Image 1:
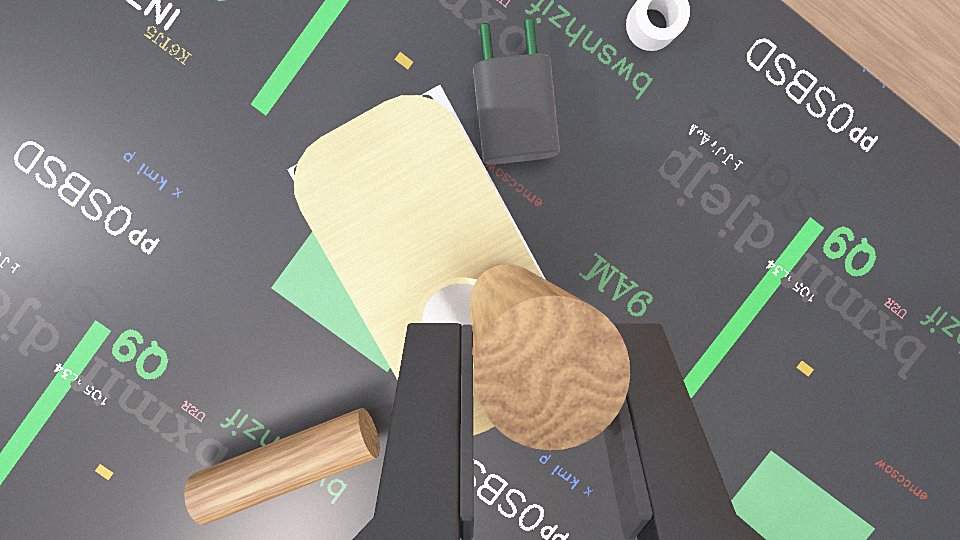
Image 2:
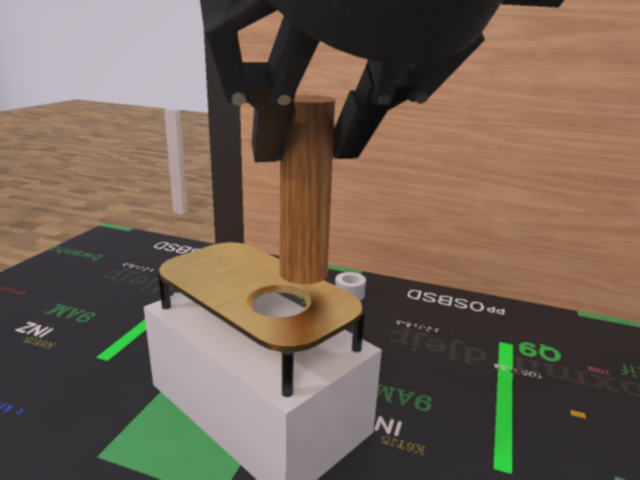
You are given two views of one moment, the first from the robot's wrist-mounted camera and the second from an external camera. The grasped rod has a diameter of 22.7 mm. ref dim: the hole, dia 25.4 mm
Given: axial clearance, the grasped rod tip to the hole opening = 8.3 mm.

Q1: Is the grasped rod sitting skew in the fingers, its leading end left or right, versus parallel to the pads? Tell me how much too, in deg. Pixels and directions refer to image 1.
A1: 0 deg
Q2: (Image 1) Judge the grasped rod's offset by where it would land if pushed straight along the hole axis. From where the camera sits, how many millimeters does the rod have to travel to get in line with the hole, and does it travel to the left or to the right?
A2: 13.7 mm, to the left
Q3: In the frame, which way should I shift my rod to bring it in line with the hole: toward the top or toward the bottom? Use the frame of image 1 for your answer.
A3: bottom
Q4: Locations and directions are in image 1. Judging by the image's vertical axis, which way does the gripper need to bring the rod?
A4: Down
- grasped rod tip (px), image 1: (507, 302)
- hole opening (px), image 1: (461, 323)
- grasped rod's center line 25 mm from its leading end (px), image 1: (515, 314)
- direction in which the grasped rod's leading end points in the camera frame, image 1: [-0.02, -0.07, 1.00]
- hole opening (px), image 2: (279, 300)
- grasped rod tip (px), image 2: (303, 273)
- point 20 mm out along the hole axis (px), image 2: (279, 260)
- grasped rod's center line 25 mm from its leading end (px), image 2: (304, 224)
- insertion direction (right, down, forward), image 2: [-0.04, 0.91, 0.41]
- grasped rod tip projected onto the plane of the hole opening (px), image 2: (303, 288)
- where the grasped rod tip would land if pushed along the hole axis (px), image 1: (505, 298)
